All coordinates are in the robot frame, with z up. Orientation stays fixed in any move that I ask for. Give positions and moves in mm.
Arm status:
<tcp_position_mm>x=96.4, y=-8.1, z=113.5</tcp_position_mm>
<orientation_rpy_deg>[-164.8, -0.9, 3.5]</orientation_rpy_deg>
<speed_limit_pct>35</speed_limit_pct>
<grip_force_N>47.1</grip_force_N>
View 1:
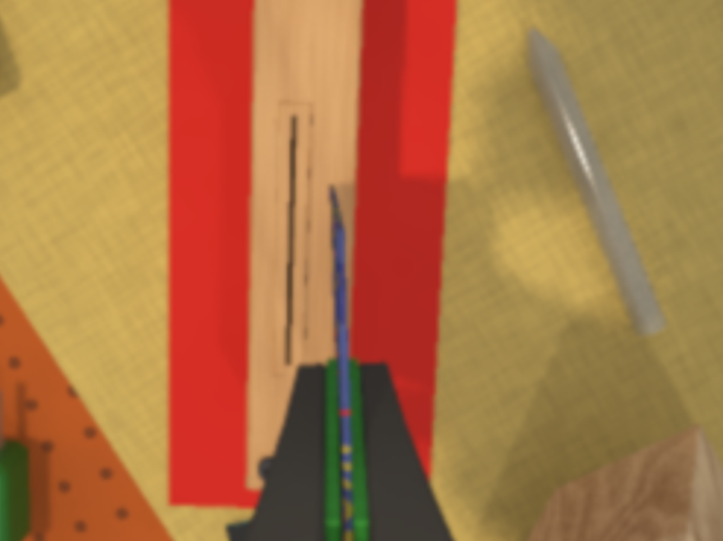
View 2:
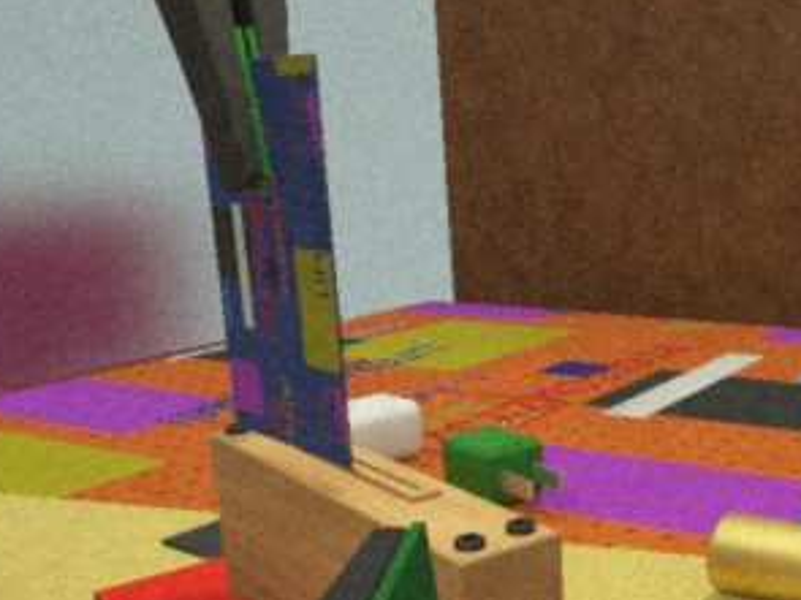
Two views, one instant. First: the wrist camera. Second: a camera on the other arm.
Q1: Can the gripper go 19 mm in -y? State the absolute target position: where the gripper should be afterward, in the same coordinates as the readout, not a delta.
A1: x=96.4, y=-27.1, z=113.5

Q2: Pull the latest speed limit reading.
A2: 35%
